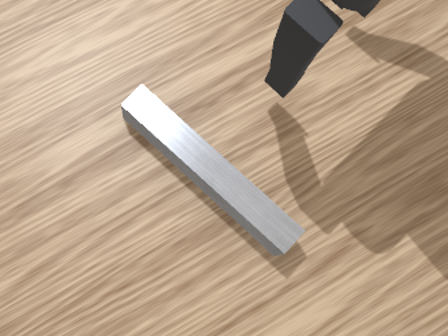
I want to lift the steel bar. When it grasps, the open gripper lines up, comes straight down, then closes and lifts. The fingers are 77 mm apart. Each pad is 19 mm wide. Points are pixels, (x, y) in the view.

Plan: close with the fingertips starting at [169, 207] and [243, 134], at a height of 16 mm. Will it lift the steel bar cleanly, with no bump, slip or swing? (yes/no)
yes
